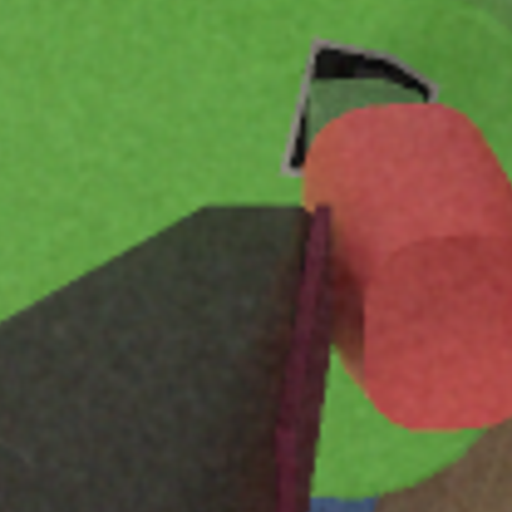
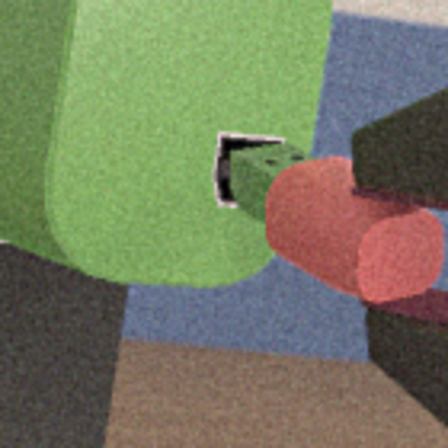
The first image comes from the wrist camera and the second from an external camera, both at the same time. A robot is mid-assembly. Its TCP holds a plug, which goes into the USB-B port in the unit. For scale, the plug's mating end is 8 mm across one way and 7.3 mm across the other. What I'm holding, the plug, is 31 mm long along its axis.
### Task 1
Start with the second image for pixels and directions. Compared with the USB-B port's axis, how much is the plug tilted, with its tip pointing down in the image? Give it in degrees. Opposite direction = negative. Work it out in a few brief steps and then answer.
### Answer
Tip at (258, 175)
30 mm back along its center line: (395, 254)
If it were straight, that would be at (401, 222)
The difference has a component of 32.3 px down in the image
At about 8.9 px/mm, that's 32.3 / 8.9 = 3.6 mm
Its tail end leans asin(3.6 / 30) = 7° that way, so its tip points up in the image
=> -7
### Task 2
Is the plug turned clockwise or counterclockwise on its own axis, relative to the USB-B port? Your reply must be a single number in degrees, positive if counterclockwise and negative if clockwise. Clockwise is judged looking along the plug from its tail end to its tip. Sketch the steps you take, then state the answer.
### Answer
Across its tip, its midline runs from (257, 204) to (258, 146)
Matched to the USB-B port, that would run from (251, 204) to (264, 146)
So it's rolled about 14° counterclockwise
=> 14
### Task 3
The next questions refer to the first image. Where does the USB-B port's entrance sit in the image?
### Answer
(362, 119)
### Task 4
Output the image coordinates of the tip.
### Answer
(363, 135)
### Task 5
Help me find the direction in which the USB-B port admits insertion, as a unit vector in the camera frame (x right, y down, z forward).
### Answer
[-0.09, -0.25, 0.96]
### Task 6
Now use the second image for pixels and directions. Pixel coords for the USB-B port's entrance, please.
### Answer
(246, 171)
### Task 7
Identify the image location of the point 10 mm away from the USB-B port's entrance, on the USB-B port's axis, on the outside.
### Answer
(291, 186)
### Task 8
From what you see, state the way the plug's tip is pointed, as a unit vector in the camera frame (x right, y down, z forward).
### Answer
[-0.51, -0.39, 0.76]
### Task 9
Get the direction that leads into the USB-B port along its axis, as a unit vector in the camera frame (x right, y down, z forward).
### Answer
[-0.54, -0.27, 0.80]
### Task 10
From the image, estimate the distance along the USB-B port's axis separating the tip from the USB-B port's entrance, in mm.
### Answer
2.8 mm
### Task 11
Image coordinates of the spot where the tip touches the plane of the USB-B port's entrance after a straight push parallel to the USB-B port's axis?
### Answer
(245, 171)
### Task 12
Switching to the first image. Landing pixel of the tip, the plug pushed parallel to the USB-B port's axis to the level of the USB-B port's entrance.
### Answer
(361, 121)
